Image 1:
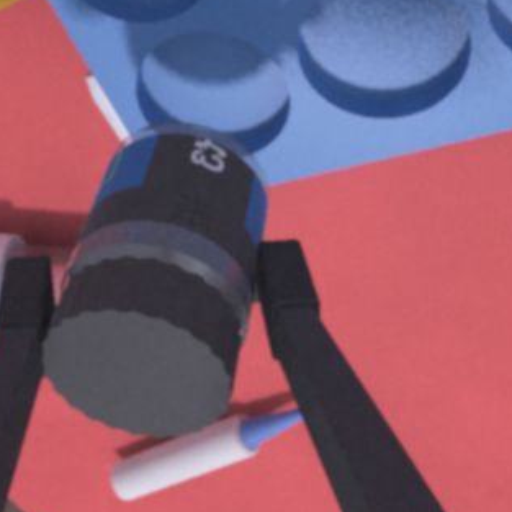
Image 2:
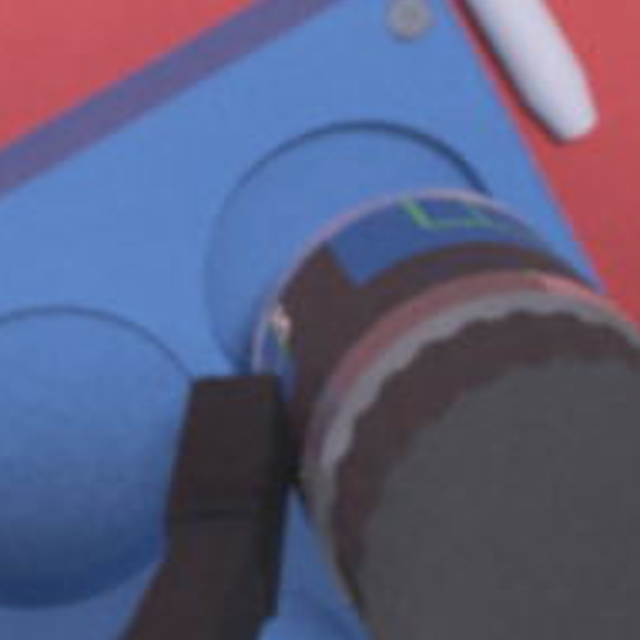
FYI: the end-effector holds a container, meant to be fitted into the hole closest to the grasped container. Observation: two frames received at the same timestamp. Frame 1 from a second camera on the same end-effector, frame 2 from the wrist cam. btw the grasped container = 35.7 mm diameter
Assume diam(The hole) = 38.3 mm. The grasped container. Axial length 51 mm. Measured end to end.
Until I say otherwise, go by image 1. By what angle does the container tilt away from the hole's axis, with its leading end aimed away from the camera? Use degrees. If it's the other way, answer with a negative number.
0
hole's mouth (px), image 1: [211, 98]
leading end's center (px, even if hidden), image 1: [189, 181]
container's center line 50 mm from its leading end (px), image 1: [136, 372]
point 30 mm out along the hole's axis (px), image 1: [189, 178]
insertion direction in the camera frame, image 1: [0.19, -0.56, 0.81]
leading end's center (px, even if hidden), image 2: [414, 342]
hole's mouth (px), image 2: [358, 270]
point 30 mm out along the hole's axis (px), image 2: [415, 354]
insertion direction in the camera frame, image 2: [-0.31, -0.17, 0.94]
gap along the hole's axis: 30 mm
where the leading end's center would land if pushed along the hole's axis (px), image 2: [358, 260]
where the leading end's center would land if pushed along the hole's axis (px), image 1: [211, 102]
